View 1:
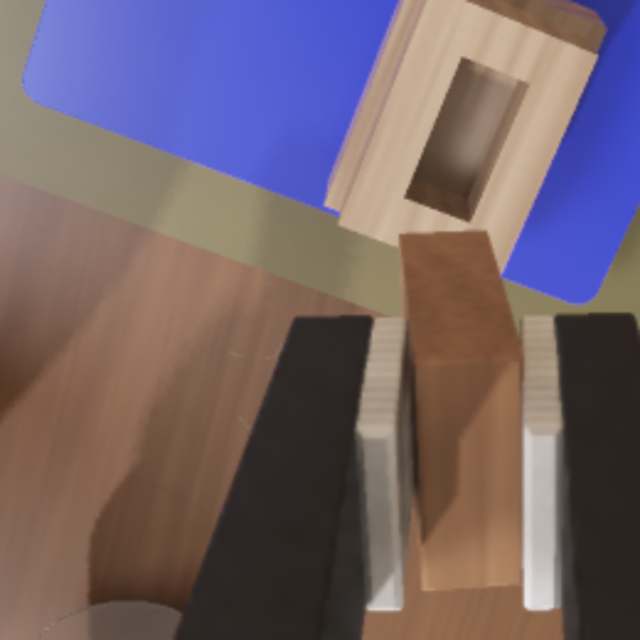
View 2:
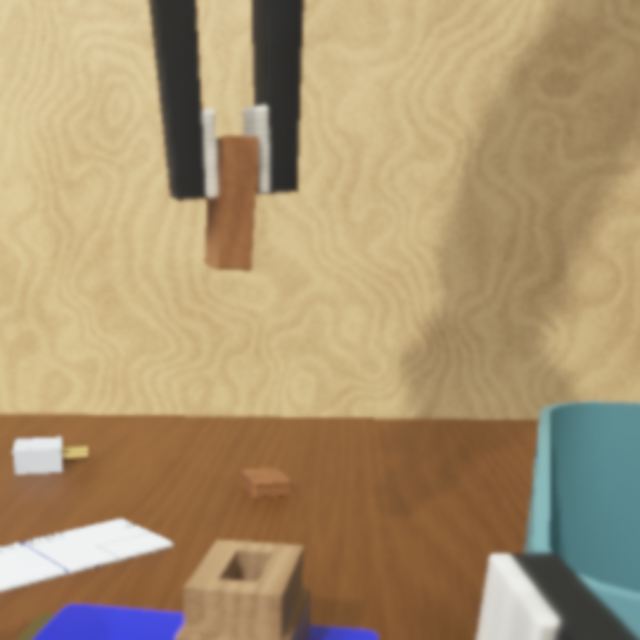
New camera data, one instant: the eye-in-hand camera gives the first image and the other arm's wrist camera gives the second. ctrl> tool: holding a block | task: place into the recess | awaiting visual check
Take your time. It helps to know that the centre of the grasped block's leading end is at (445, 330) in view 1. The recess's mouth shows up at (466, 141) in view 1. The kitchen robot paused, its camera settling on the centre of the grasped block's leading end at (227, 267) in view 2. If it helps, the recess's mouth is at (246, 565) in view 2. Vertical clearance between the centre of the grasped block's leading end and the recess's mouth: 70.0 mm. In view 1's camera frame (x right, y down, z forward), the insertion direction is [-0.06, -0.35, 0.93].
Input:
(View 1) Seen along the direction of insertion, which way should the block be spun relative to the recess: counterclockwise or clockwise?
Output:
It should be spun clockwise.

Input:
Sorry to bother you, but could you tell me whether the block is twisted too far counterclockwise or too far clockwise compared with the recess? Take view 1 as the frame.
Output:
Counterclockwise

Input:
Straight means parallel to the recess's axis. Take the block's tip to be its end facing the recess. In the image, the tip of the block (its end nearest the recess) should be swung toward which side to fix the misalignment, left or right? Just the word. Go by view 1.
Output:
right

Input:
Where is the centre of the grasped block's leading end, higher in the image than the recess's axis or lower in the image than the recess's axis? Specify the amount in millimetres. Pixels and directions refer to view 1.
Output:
2 mm higher

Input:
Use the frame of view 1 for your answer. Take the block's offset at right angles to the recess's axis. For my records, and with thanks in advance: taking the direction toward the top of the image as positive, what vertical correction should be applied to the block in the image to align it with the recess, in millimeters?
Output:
-2 mm

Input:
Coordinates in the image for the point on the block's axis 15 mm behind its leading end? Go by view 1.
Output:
(459, 408)

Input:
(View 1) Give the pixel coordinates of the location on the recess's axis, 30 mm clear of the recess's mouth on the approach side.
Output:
(474, 210)

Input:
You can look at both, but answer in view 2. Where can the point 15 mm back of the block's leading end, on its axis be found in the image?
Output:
(230, 194)

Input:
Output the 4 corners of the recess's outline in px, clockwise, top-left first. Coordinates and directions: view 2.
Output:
(236, 550), (273, 552), (257, 582), (218, 579)

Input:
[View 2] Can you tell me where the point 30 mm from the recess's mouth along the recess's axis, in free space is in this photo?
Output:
(246, 446)

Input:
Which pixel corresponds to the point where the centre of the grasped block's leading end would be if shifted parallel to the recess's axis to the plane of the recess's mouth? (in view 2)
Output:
(229, 563)

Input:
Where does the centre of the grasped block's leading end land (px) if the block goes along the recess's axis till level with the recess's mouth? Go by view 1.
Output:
(435, 127)

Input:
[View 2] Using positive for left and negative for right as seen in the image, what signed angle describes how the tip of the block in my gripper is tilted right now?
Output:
3°

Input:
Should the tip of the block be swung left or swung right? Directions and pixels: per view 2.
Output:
It should be swung right.
